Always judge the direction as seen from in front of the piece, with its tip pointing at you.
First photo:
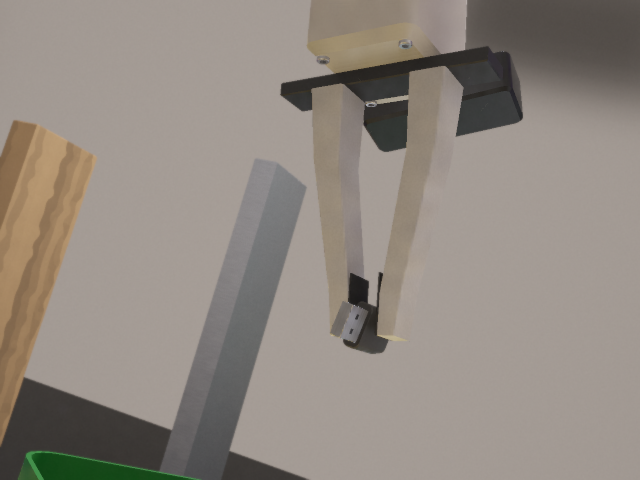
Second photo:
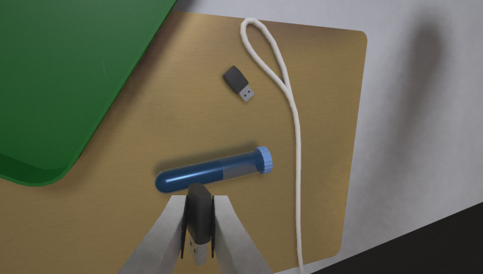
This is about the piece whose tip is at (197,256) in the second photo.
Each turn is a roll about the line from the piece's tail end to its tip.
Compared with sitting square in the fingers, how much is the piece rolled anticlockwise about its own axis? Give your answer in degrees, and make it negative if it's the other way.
-20.8
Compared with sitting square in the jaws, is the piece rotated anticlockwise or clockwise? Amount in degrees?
Clockwise, 20.8°
